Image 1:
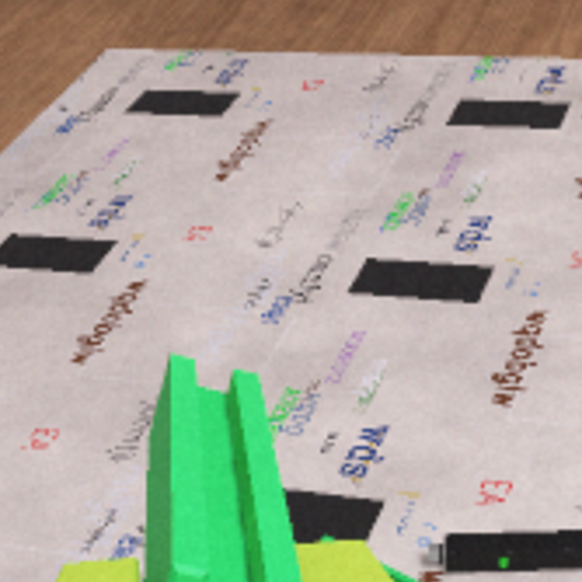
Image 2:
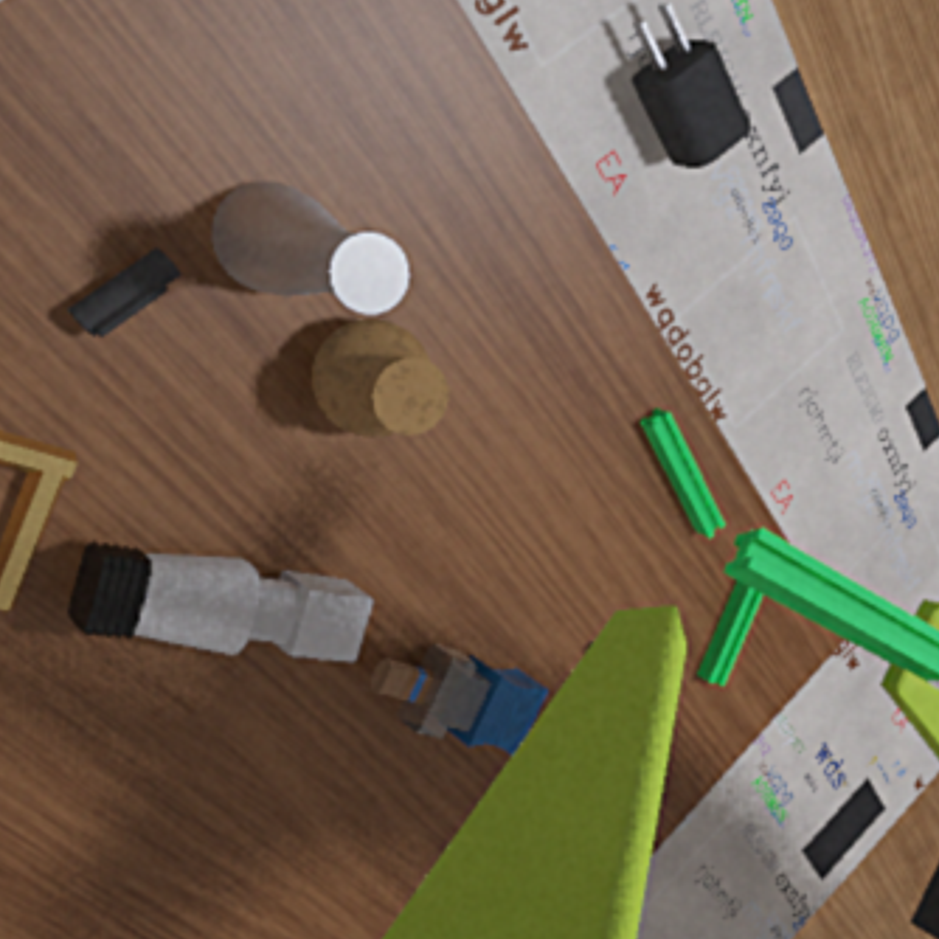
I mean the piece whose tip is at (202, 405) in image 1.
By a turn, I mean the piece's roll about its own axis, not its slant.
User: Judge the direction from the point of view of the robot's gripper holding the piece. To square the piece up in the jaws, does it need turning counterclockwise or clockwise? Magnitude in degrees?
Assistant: 19° counterclockwise

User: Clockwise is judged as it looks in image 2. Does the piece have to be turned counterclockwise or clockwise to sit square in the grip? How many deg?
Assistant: 19° clockwise

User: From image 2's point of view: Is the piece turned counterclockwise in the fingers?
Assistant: yes
